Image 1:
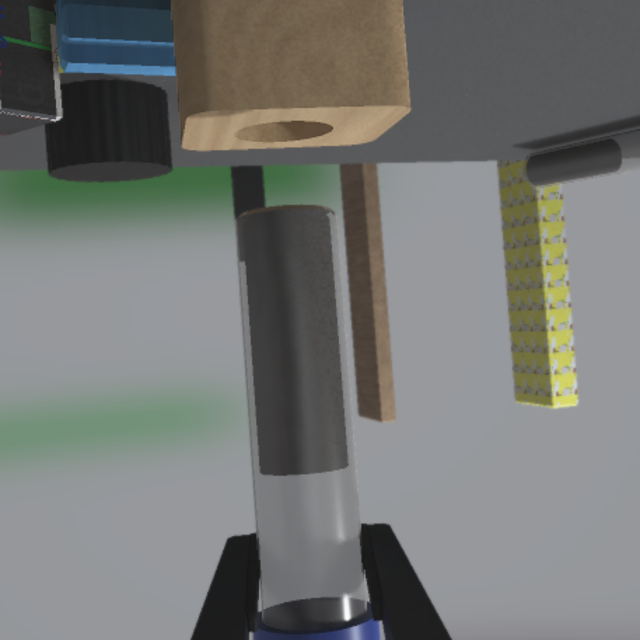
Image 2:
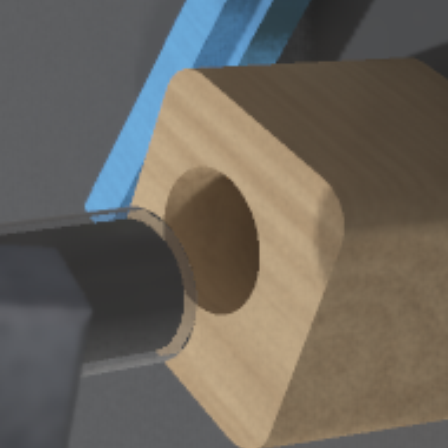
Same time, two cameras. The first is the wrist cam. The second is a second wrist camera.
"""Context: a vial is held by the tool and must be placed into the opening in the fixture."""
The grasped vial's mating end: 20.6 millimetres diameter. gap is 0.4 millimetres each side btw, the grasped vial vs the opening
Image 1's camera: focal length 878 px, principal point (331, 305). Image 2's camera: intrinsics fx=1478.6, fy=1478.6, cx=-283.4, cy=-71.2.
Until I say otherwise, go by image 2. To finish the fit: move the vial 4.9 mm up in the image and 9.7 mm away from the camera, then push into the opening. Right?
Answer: Not yet. Tilt the vial's back end 3° away from the camera, pivoting on its tip. Then make that move, and slide it straight in.
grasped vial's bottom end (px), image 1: (285, 213)
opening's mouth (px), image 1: (283, 132)
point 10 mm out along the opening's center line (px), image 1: (287, 178)
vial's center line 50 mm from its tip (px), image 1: (303, 464)
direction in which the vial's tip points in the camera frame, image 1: [-0.08, -0.99, 0.07]
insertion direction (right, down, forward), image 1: [-0.08, -1.00, 0.00]
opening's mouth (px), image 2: (209, 239)
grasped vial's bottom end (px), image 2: (148, 282)
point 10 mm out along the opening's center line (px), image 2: (152, 245)
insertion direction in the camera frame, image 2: [0.94, -0.01, 0.35]
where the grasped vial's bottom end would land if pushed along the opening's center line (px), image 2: (259, 270)
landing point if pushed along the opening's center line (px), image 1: (278, 121)

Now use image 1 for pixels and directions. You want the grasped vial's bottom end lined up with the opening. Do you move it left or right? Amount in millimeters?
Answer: right, 0.9 mm

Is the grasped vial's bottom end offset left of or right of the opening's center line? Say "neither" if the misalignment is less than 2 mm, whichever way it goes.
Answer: neither
